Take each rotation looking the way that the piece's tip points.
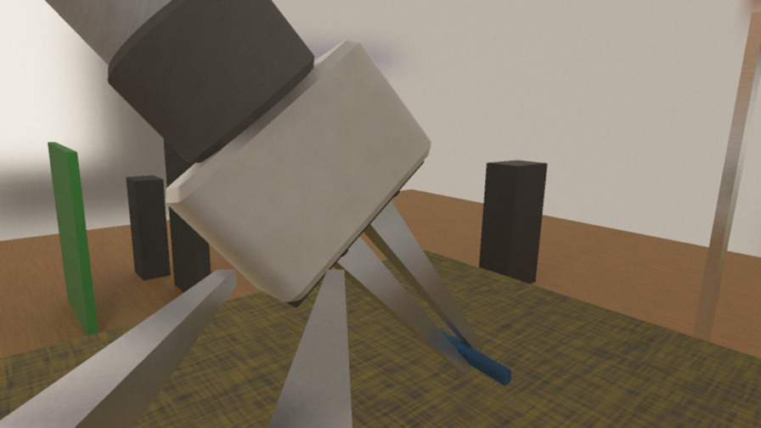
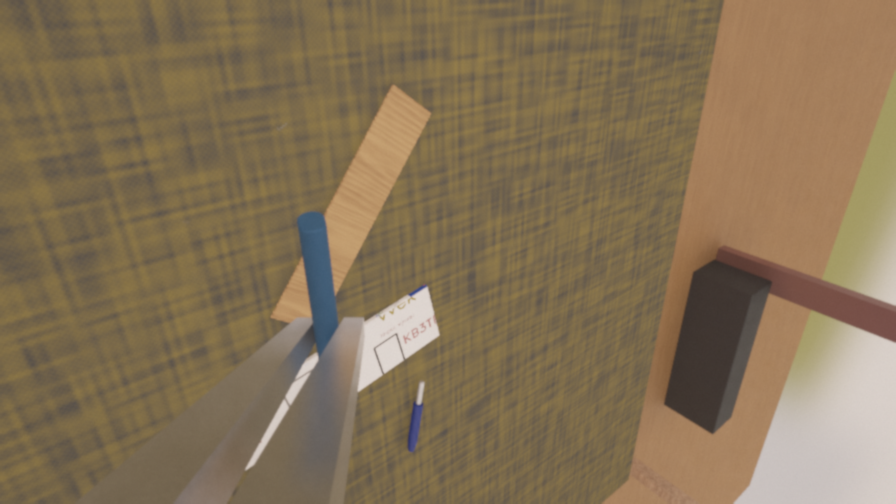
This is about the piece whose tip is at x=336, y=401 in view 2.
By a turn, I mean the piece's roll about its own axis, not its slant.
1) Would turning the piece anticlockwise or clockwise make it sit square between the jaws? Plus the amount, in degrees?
17.7 degrees clockwise

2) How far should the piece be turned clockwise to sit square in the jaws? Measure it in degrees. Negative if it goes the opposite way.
+17.7
